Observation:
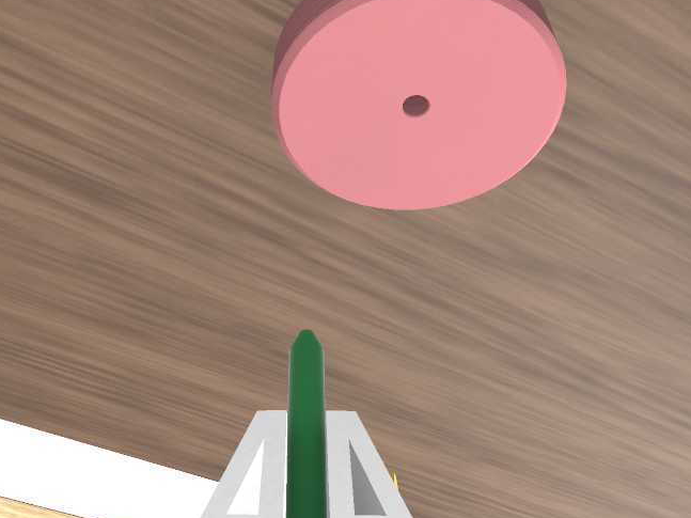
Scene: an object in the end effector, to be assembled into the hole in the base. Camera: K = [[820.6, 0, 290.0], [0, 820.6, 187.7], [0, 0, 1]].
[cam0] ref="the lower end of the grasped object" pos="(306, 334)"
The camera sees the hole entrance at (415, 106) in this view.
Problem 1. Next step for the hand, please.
Move the object 2.1 cm right and 1.2 cm away from the camera. Then push it straight in.
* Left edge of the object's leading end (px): (298, 334)
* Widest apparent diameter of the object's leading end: 17 px
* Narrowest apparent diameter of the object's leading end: 10 px
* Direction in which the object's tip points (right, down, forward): [0.01, -0.69, 0.72]
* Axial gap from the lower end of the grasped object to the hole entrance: 6.4 cm
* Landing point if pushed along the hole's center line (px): (306, 69)
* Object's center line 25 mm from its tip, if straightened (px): (306, 505)
